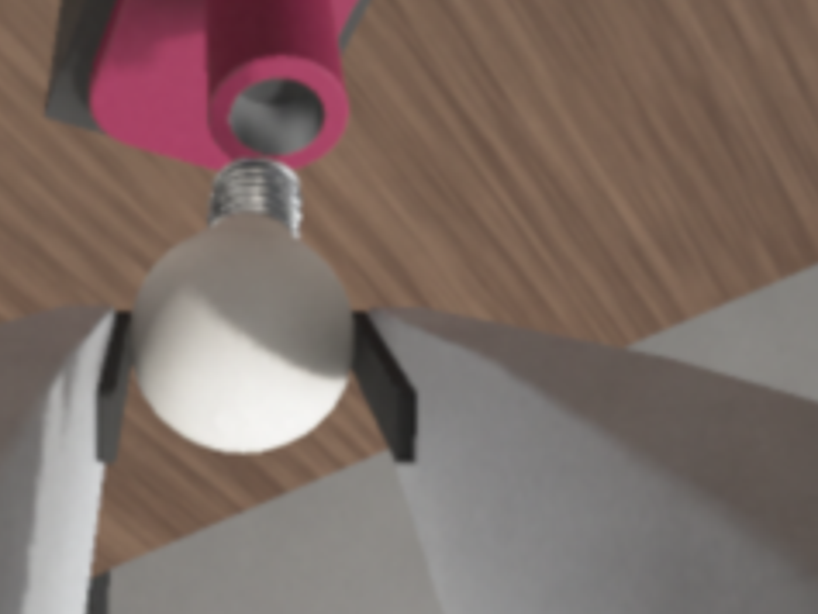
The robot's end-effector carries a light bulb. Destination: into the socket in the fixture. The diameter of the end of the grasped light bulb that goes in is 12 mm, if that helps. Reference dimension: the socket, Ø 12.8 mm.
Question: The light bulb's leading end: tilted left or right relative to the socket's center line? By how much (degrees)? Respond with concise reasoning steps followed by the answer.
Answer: Leading end at [256, 189]
30 mm back along its center line: [239, 354]
If it were straight, that would be at [267, 354]
The difference has a component of 27.5 px left
At about 8.74 px/mm, that's 27.5 / 8.74 = 3.1 mm
Its rear end leans asin(3.1 / 30) = 6° that way, so its leading end points right
=> Right, 6°
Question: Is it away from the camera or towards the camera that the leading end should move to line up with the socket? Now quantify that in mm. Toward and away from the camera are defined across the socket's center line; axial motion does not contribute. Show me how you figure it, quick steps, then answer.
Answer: Leading end at [256, 189], socket at [277, 117]
Gap along the axis ≈ 9.0 mm
Pushed straight in, it lands at [254, 148]
Its miss has a component of 29.0 px away from the camera
Scale that way ≈ 5.97 px/mm
Offset = 29.0 / 5.97 = 4.9 mm
=> Towards, 4.9 mm
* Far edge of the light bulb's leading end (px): [259, 223]
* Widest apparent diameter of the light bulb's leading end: 87 px
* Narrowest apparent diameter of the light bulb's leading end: 67 px
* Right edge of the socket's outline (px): [325, 113]
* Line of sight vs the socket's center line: 36°
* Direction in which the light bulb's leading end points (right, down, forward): [0.12, -0.68, 0.72]
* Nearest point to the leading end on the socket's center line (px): [281, 158]
